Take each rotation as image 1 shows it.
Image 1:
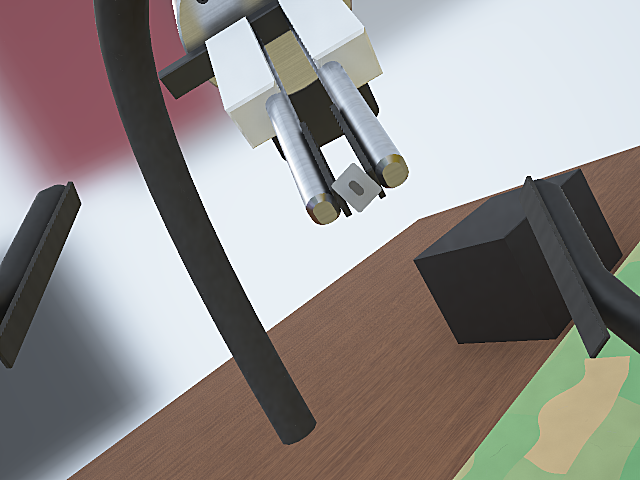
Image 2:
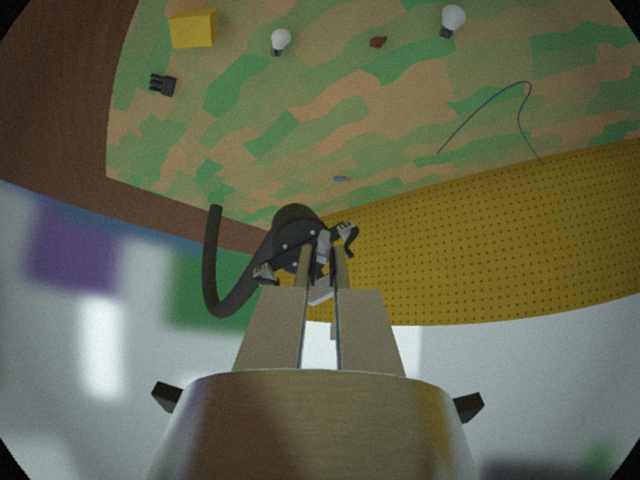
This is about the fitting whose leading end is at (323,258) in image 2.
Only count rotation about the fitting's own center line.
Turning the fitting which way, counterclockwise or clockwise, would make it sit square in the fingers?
clockwise

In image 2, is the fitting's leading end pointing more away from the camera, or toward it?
away
